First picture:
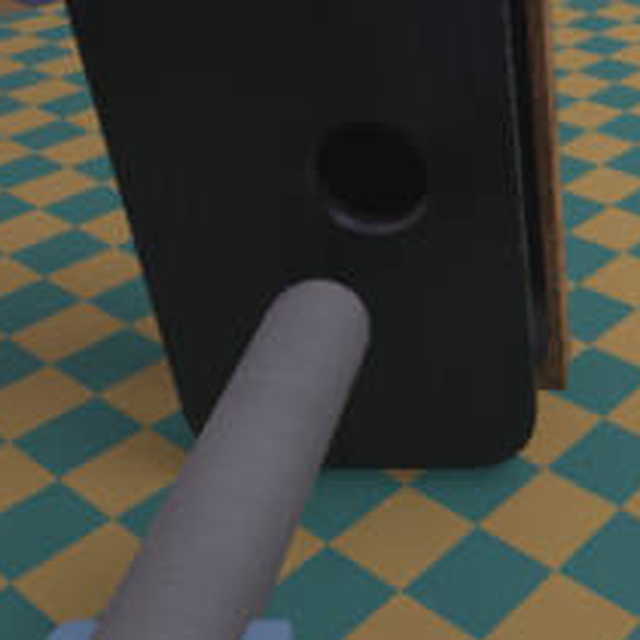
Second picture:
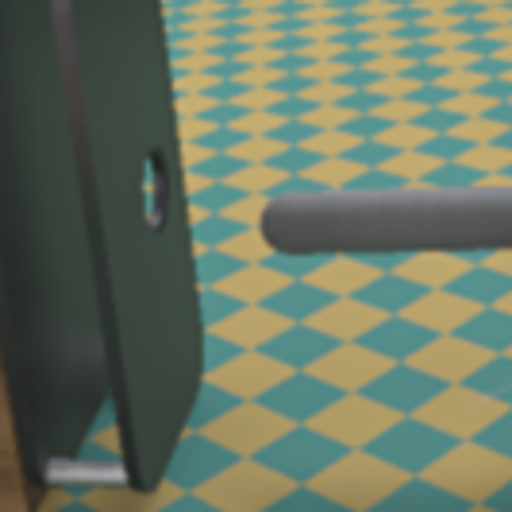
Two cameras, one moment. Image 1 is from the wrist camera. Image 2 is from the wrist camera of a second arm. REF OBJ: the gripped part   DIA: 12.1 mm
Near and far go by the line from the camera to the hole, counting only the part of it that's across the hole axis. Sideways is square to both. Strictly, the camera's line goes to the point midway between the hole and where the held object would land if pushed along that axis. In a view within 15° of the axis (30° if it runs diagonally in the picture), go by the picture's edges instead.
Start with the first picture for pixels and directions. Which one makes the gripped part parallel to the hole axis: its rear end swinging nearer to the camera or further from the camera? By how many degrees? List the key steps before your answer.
Leading end at [330, 303]
50 mm back along its center line: [181, 625]
If it were straight, that would be at [168, 627]
The difference has a component of 6.5 px nearer to the camera
At about 7.89 px/mm, that's 6.5 / 7.89 = 0.8 mm
Its rear end leans asin(0.8 / 50) = 1° that way, so its leading end points further from the camera
Final answer: further, 1 degree
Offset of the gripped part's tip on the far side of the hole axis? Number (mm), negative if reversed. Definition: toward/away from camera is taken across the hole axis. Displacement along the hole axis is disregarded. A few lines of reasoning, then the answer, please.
The first picture: leading end at [330, 303], hole at [369, 178]
The second picture: leading end at [260, 224], hole at [157, 188]
Let g be the gap along the axis, d the offset away from the first picture's camera, and s the offset to the right in the first picture
s ≈ 2.8 mm
In the first picture it looks 16.1 mm out along the axis: 0.51 g + 0.86 d - 0.02 s = 16.1
In the second picture it looks 19.7 mm out along the axis: 0.96 g - 0.03 d + 0.27 s = 19.7
Solving: g = 20.0 mm, d = 7.0 mm
Final answer: 7.0
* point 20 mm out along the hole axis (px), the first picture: [329, 252]
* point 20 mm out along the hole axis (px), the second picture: [258, 186]
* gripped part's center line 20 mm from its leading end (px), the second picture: [363, 221]
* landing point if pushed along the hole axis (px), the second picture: [160, 225]
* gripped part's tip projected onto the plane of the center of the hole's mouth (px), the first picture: [368, 225]
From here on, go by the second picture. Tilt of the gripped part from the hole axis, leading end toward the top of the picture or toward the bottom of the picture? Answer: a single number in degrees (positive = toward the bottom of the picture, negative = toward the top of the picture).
1
